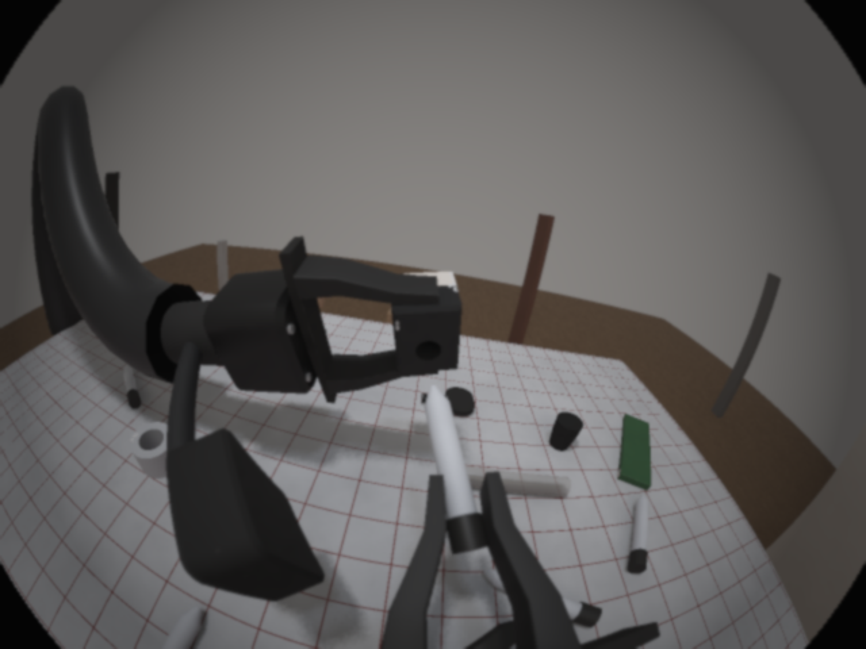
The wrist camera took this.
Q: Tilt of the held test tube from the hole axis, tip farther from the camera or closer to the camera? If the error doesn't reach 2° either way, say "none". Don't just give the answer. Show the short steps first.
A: If it were straight, the held test tube would be seen about 50° from end-on
It's seen about 56° from end-on
Its tail end leans 56 - 50 = 6° farther from the camera, so its tip points closer to the camera
=> closer

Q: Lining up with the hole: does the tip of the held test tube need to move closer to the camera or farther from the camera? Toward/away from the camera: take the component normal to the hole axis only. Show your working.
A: Tip at [432, 386], hole at [428, 350]
Gap along the axis ≈ 26.6 mm
Pushed straight in, it lands at [428, 347]
Its miss has a component of 3.7 px closer to the camera
Scale that way ≈ 1.44 px/mm
Offset = 3.7 / 1.44 = 2.6 mm
=> farther

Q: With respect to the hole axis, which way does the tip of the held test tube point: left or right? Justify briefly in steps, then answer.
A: Tip at [432, 386]
50 mm back along its center line: [457, 495]
If it were straight, that would be at [445, 492]
The difference has a component of 11.8 px right
At about 2.82 px/mm, that's 11.8 / 2.82 = 4.2 mm
Its tail end leans asin(4.2 / 50) = 5° that way, so its tip points left
=> left
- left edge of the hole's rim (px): [415, 352]
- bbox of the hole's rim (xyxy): [415, 340, 441, 360]
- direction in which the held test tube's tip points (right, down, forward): [-0.18, -0.68, 0.71]
